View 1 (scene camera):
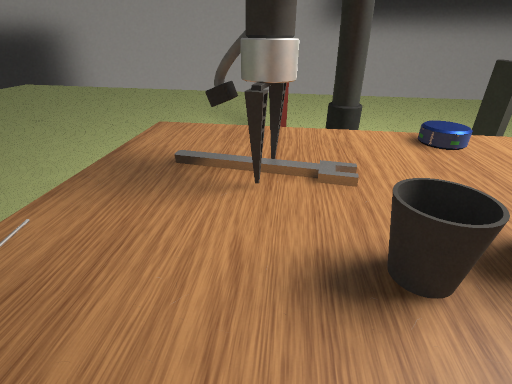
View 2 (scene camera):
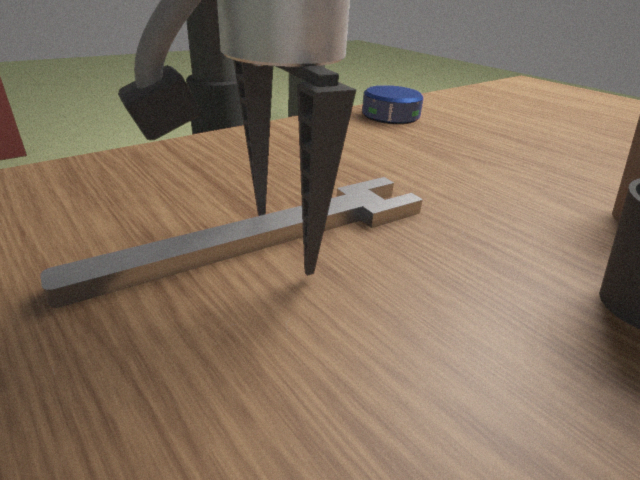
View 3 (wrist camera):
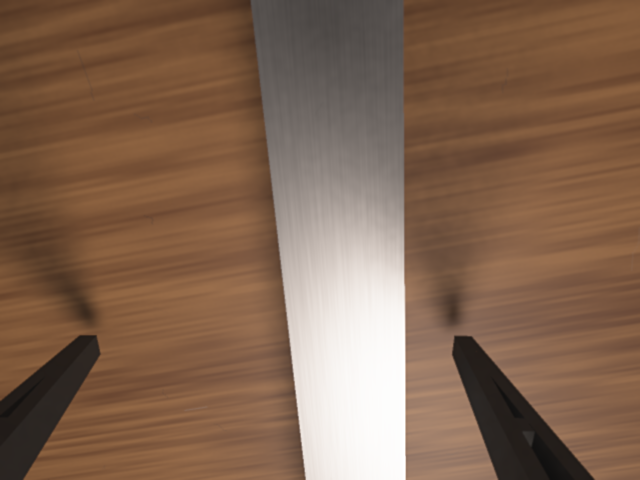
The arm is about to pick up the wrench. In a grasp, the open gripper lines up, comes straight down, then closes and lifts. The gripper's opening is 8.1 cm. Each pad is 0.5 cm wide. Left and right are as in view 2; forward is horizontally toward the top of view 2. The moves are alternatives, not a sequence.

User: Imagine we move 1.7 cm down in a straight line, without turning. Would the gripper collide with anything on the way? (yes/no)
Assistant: yes

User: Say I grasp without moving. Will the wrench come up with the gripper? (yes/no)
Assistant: yes

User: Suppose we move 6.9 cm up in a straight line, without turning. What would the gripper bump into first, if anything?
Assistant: Nothing

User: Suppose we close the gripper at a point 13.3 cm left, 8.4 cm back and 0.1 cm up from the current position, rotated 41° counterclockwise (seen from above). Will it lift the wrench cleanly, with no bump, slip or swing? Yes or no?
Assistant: No

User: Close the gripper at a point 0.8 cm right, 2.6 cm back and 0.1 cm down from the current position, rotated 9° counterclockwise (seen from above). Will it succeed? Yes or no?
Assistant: No

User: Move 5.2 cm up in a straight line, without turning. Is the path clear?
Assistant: Yes.

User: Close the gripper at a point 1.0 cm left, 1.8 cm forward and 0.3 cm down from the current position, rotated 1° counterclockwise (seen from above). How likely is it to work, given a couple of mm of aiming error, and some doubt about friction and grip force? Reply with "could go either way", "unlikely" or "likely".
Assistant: likely

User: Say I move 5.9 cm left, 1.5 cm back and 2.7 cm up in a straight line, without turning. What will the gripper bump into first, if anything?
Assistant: Nothing

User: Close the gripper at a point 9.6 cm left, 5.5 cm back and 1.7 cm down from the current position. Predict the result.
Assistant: A finger hits the table on the way in.

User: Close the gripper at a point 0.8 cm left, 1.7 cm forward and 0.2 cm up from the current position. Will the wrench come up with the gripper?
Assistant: Yes

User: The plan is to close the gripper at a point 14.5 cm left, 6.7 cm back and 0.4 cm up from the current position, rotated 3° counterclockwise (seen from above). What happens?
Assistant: The fingers miss it, and close on air.
